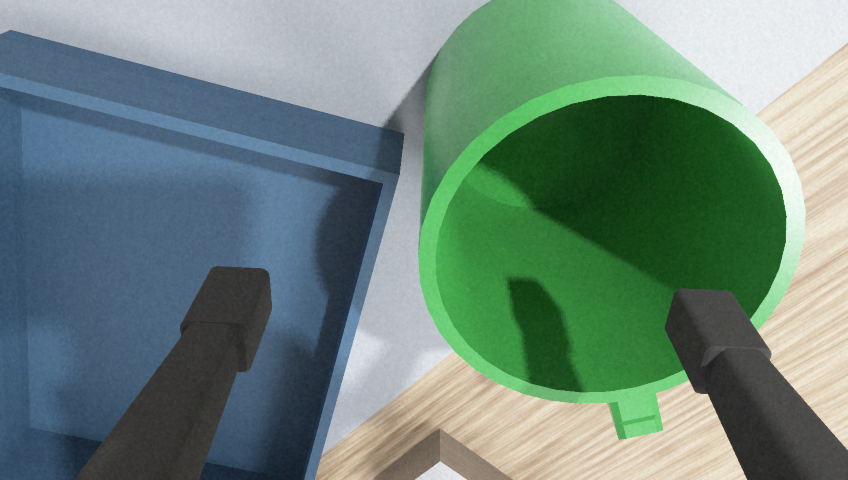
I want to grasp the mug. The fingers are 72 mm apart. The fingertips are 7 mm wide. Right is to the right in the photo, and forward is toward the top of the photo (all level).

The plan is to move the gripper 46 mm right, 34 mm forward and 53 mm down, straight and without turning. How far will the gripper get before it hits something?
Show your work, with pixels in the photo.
Path of the gripper's tip: (470, 300) to (670, 41)
Height above the table: 114 mm to 61 mm
After 25 mm, a finger hits the mug at (786, 197).
Answer: About 25 mm
